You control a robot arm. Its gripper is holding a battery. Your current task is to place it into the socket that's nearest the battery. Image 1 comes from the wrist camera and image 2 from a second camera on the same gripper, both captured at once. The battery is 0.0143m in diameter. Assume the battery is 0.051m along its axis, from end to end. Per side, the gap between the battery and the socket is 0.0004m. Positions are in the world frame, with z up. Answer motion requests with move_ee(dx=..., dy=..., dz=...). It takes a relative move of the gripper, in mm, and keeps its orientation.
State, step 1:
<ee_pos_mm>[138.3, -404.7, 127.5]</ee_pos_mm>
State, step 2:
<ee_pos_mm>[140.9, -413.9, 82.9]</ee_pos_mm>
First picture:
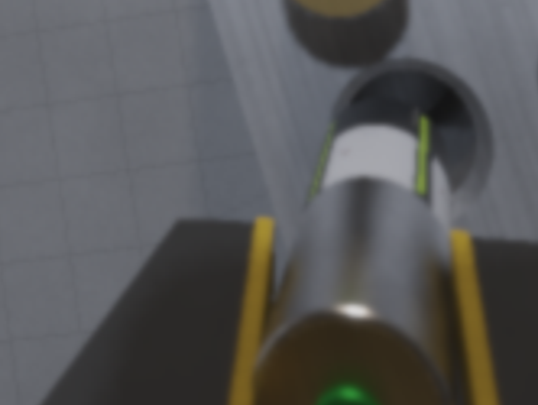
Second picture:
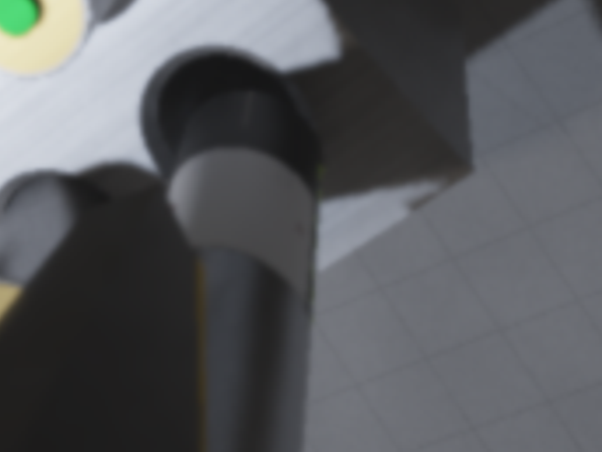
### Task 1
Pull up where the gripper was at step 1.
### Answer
[138.3, -404.7, 127.5]
